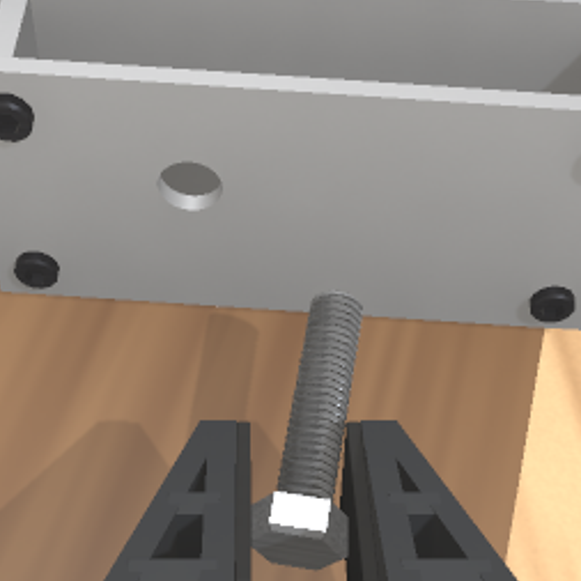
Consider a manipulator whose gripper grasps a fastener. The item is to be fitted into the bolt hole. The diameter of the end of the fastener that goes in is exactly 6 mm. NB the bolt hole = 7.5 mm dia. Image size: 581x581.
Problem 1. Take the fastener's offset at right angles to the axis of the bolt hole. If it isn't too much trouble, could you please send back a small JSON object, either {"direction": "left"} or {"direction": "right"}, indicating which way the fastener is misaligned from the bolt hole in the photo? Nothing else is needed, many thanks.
{"direction": "right"}

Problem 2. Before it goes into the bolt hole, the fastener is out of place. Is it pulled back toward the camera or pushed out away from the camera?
Pushed out

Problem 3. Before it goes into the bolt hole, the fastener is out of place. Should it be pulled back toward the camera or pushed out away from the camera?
Pulled back

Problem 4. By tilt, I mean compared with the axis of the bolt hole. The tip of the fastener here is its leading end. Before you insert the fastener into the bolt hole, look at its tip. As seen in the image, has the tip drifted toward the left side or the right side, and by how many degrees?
The right side, 6.9 degrees

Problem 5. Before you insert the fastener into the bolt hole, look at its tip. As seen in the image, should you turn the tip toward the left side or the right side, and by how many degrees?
The left side, 6.9 degrees

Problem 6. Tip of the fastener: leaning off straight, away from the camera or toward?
Toward

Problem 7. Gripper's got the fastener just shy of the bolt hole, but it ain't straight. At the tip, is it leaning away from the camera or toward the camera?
Toward
